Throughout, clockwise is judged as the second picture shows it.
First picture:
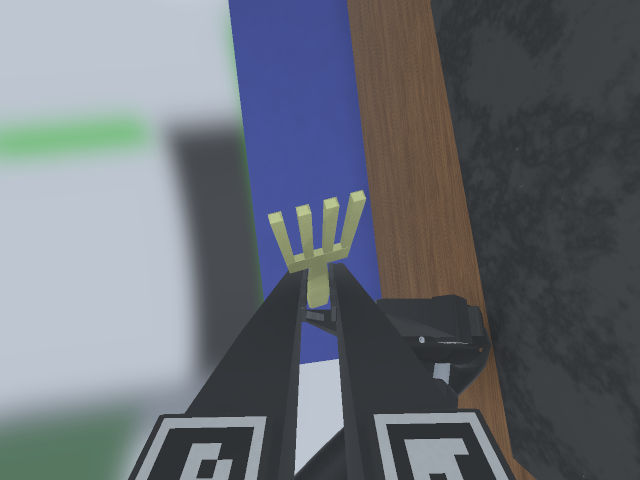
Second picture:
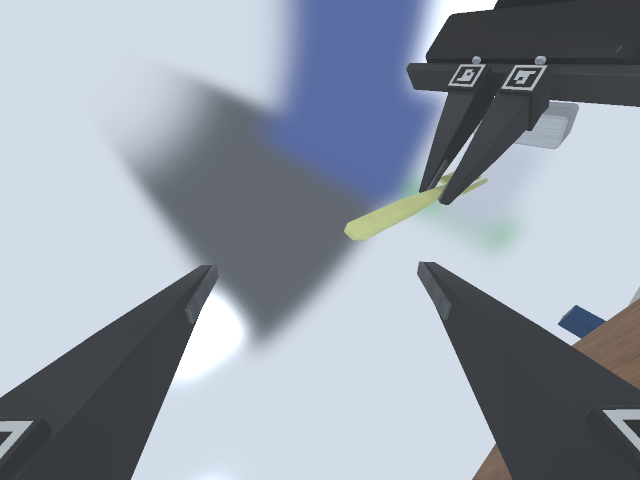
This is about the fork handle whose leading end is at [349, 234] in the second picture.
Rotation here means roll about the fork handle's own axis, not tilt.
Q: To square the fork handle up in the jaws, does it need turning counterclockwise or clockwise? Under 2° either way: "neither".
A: counterclockwise
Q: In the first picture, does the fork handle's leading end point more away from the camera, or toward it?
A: away
